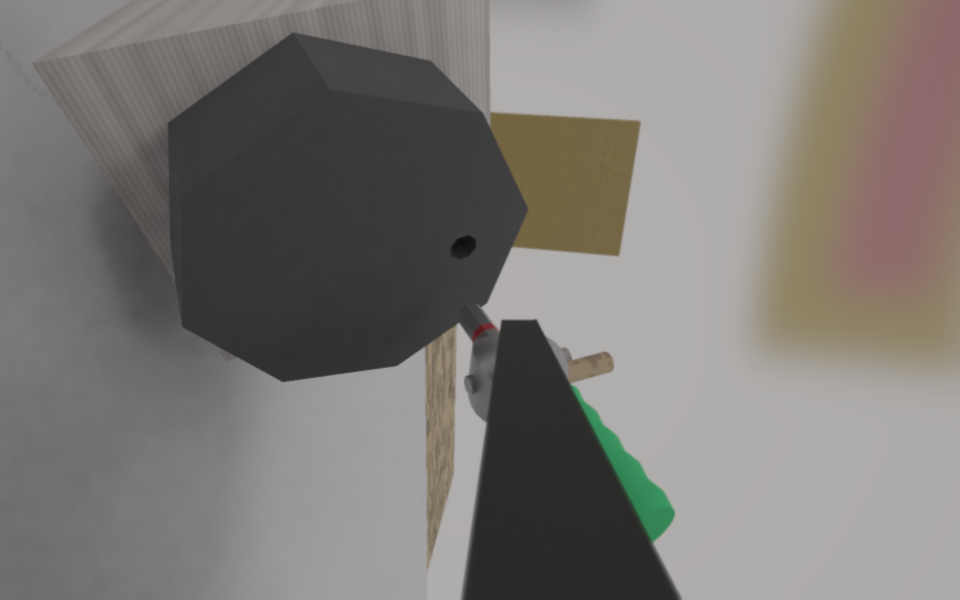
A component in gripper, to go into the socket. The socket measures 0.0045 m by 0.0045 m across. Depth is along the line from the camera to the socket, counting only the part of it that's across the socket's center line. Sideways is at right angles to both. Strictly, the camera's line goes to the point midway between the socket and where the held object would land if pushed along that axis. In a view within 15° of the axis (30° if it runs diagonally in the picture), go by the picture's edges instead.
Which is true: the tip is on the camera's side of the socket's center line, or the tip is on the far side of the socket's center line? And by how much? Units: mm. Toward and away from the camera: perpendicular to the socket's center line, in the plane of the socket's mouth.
6 mm to the far side

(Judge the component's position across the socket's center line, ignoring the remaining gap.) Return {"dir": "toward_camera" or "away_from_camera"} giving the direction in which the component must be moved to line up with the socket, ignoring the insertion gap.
{"dir": "toward_camera"}

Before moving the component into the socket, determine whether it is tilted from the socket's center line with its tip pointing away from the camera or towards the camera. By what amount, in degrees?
8 degrees away

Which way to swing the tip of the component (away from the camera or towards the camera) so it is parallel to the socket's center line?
towards
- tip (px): x=469, y=313
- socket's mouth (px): x=463, y=247
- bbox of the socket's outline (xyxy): [450, 235, 476, 259]
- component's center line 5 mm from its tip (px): x=482, y=331
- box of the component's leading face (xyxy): [457, 302, 480, 324]
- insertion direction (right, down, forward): [-0.44, -0.66, 0.61]
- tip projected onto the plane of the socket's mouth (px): x=450, y=284
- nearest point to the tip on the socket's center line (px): x=483, y=276
